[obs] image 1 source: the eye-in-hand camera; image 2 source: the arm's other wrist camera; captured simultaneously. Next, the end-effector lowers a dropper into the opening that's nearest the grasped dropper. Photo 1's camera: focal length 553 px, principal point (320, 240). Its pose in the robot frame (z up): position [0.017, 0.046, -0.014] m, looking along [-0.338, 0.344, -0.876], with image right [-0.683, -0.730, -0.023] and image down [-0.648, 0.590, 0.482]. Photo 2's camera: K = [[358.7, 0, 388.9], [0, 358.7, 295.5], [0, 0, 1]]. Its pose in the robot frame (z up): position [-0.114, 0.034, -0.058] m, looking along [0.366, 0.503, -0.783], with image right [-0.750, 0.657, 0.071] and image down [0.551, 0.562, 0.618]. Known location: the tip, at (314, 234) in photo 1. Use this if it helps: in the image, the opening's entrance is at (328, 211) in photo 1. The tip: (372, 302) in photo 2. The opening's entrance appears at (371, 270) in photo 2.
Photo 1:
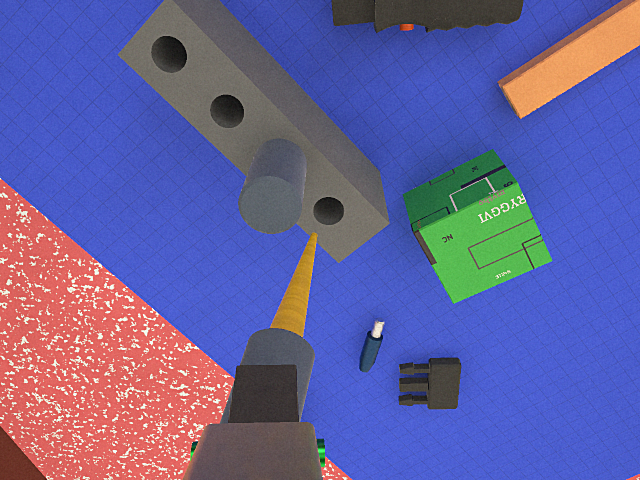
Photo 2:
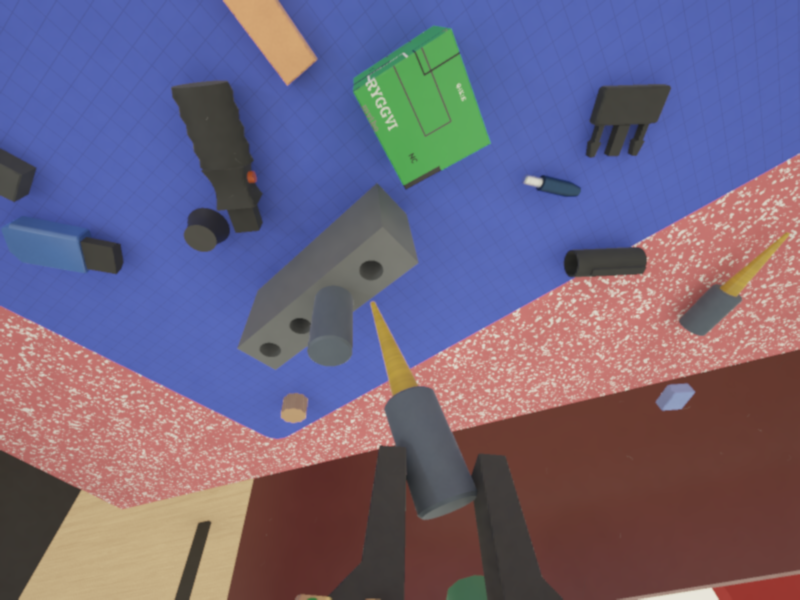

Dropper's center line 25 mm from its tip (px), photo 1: (299, 286)
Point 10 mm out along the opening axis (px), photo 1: (328, 223)
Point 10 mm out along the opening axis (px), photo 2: (371, 282)
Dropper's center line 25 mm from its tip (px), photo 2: (389, 346)
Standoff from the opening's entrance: 19 mm
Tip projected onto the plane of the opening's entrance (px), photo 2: (371, 278)
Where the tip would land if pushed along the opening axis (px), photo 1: (315, 211)
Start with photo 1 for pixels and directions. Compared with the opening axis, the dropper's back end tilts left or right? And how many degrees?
9° left
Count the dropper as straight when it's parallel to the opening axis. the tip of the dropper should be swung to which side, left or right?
left
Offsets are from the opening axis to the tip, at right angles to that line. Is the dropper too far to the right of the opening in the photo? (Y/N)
N
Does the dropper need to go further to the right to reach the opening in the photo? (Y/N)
Y
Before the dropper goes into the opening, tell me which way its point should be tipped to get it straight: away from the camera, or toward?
Away
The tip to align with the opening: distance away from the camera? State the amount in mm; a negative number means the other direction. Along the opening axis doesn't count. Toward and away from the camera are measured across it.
0
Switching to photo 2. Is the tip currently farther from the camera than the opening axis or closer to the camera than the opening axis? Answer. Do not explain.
Farther
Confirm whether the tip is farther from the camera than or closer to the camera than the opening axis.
Farther
